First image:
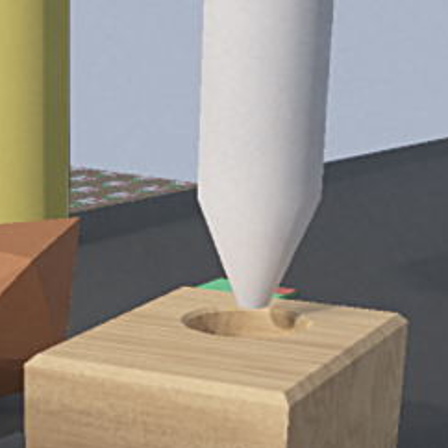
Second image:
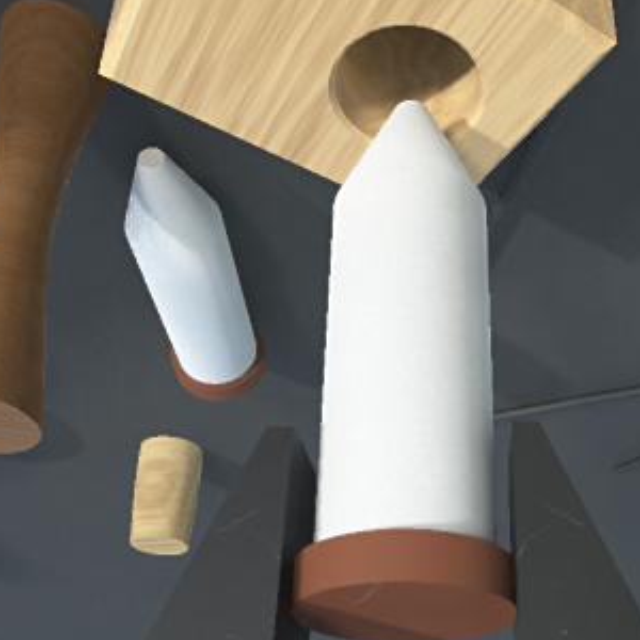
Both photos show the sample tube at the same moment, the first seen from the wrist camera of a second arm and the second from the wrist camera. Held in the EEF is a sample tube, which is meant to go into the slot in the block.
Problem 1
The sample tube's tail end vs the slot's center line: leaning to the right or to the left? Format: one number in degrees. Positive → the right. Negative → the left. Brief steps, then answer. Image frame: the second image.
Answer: Tip at (411, 114)
50 mm back along its center line: (408, 363)
If it were straight, that would be at (407, 363)
The difference has a component of 0.5 px to the right
At about 6.74 px/mm, that's 0.5 / 6.74 = 0.1 mm
Its tail end leans asin(0.1 / 50) = 0° that way
Answer: 0
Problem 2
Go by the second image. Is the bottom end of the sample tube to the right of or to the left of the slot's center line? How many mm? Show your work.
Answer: Tip at (411, 114), slot at (408, 94)
Gap along the axis ≈ 3.1 mm
Pushed straight in, it lands at (411, 101)
Its miss has a component of 4.0 px to the right
Scale that way ≈ 5.8 px/mm
Offset = 4.0 / 5.8 = 0.7 mm
Answer: right, 0.7 mm
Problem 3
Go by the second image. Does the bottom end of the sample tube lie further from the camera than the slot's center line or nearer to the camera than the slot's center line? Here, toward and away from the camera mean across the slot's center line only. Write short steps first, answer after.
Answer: The second image: tip at (411, 114), slot at (408, 94)
The first image: tip at (253, 305), slot at (246, 321)
Let g be the gap along the axis, d the offset away from the second image's camera, and s the offset to the right in the second image
s ≈ 0.7 mm
In the second image it looks 3.1 mm out along the axis: 0.67 g + 0.75 d = 3.1
In the first image it looks 3.2 mm out along the axis: 0.97 g + 0.04 d + 0.24 s = 3.2
Solving: g = 3.1 mm, d = 1.4 mm
Answer: further
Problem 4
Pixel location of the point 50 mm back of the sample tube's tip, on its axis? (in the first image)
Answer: (266, 50)
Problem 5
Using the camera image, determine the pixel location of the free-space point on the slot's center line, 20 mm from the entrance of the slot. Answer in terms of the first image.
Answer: (251, 223)
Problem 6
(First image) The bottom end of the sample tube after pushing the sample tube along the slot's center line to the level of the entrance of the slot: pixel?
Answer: (252, 320)
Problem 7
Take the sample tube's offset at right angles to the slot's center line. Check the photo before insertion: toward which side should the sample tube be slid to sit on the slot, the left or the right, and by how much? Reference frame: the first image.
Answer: The left, 1.3 mm
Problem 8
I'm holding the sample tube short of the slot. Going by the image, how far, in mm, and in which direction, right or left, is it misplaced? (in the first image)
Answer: 1.3 mm, right
